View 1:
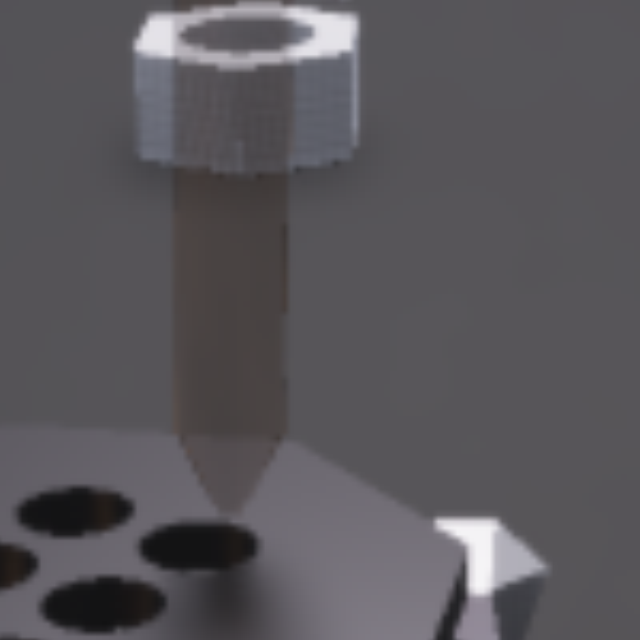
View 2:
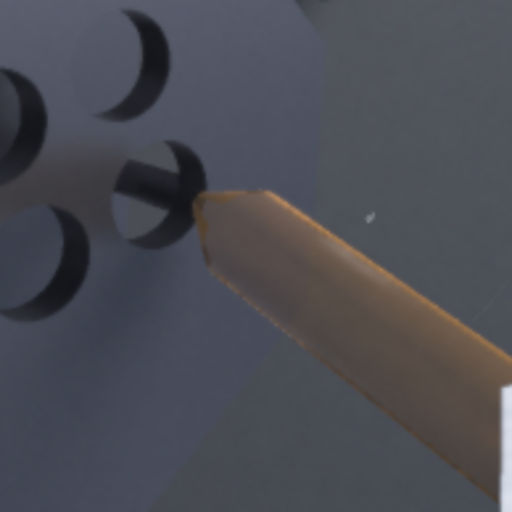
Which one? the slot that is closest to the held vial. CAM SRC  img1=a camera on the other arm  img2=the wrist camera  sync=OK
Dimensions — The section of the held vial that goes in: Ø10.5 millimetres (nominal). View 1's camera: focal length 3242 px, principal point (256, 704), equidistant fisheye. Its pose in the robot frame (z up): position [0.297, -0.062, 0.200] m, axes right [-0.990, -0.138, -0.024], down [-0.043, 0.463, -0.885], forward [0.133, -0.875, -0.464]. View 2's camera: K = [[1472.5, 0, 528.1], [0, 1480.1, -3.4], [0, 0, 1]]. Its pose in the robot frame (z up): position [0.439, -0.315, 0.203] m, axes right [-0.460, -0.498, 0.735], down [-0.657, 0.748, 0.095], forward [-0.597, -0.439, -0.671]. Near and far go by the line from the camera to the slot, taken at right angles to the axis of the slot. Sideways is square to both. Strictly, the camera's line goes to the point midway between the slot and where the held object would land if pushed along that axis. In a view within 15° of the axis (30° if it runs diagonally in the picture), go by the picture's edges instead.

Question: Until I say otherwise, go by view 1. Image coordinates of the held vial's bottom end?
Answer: (229, 509)
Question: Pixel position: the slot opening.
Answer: (198, 546)
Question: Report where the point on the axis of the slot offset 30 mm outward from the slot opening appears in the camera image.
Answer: (189, 261)
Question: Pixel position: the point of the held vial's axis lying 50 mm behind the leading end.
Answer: (233, 60)
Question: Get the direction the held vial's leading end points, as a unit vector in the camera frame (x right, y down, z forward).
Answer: [-0.01, 0.78, 0.63]
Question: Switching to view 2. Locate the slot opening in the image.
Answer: (160, 194)
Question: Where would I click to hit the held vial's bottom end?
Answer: (203, 203)
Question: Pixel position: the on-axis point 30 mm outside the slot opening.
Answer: (335, 251)
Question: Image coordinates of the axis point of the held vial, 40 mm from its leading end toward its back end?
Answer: (420, 365)
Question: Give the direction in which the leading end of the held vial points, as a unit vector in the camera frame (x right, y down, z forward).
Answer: [-0.66, -0.27, 0.70]
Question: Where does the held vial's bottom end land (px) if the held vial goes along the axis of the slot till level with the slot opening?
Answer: (185, 197)
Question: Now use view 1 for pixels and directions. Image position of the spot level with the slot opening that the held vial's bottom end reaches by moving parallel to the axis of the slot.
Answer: (230, 540)
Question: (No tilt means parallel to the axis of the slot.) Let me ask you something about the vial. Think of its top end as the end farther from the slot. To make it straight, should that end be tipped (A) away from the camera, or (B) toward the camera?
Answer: A
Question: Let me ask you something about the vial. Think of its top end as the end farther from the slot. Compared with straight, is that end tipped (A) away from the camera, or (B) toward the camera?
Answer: B
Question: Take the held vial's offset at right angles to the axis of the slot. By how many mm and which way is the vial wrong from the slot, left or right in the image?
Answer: 3 mm right
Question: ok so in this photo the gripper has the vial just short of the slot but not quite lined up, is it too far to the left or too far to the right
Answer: too far to the right
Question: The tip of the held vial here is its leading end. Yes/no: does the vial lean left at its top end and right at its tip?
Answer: no
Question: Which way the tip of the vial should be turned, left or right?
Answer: It should be turned to the right.
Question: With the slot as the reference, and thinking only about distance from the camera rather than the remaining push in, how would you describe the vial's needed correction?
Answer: Closer to the camera
